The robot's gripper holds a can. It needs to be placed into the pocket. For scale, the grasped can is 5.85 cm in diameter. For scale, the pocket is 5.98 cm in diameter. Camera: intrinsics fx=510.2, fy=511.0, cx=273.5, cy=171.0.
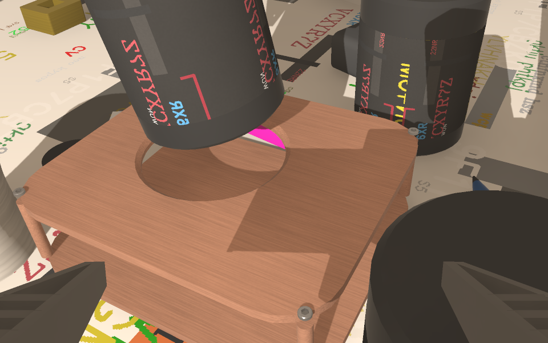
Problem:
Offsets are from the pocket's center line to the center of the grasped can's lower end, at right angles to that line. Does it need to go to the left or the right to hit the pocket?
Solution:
left
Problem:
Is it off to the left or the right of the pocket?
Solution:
right
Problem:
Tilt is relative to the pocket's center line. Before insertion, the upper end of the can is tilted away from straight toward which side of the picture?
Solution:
Left
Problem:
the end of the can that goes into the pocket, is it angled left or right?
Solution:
right
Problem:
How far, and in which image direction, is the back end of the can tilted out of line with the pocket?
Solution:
10° to the left
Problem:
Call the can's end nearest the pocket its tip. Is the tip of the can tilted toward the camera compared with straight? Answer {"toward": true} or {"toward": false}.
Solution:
{"toward": true}
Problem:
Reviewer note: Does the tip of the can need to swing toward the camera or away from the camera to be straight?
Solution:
The tip needs to swing 3° away from the camera.
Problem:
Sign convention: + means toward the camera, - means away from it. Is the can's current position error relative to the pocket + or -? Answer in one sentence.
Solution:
The error is -.
